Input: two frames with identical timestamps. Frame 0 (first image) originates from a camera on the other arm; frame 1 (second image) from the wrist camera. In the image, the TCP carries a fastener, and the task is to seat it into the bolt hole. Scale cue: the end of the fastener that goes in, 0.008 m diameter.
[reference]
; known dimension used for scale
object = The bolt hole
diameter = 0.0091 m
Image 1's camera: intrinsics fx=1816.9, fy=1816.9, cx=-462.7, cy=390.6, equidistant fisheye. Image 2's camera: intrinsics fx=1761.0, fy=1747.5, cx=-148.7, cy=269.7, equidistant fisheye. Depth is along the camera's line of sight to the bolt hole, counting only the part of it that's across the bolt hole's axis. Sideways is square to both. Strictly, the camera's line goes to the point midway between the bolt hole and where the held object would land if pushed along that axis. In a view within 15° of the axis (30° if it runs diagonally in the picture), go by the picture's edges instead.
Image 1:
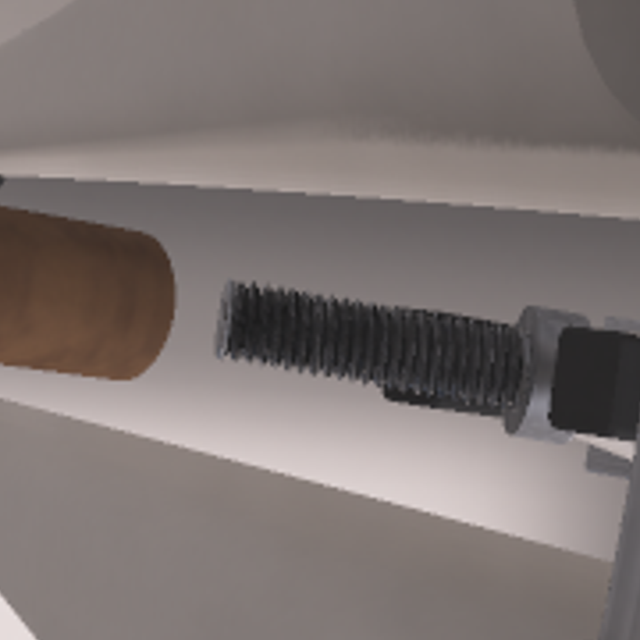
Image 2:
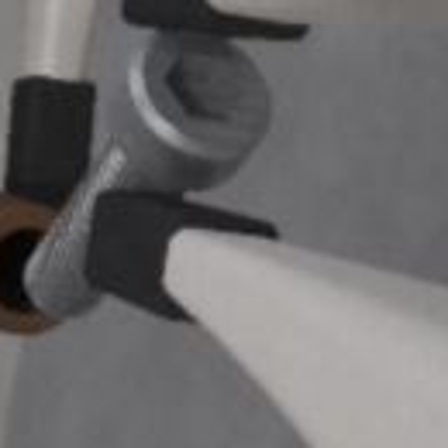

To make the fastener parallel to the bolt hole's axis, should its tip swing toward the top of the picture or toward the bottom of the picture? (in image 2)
up
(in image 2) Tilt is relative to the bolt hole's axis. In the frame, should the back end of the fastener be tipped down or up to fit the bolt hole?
down
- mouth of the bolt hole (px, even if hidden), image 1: (132, 306)
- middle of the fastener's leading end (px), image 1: (221, 318)
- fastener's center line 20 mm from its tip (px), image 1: (424, 353)
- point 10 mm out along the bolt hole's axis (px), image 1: (215, 320)
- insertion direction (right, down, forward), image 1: [-0.94, -0.10, -0.31]
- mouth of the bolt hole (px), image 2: (27, 271)
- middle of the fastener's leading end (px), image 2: (62, 284)
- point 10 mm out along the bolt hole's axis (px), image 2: (57, 285)
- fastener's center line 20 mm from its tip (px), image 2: (135, 183)
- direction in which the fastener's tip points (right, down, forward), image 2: [-0.22, 0.45, 0.87]
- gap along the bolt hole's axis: 10 mm
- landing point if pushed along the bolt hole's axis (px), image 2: (30, 269)
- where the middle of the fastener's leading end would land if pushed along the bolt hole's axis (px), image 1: (134, 303)
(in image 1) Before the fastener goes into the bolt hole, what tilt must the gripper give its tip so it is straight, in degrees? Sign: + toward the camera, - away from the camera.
+34°
